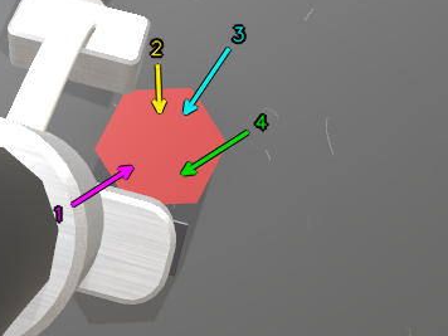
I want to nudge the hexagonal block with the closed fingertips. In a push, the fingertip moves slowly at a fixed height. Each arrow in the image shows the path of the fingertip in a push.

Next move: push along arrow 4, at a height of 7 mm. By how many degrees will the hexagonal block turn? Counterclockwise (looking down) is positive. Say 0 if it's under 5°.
-32
